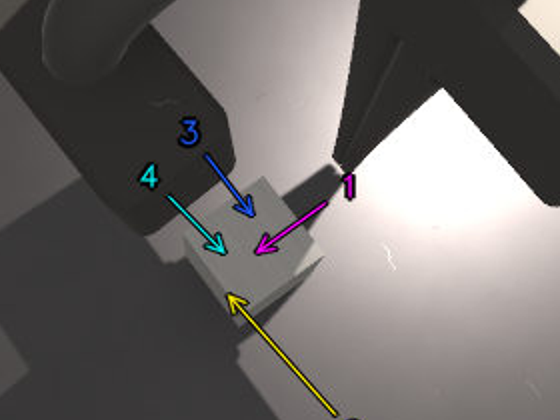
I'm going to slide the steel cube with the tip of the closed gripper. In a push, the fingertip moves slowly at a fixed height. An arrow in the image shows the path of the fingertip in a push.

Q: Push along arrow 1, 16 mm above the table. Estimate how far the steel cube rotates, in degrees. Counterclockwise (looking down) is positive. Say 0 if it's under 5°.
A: 0
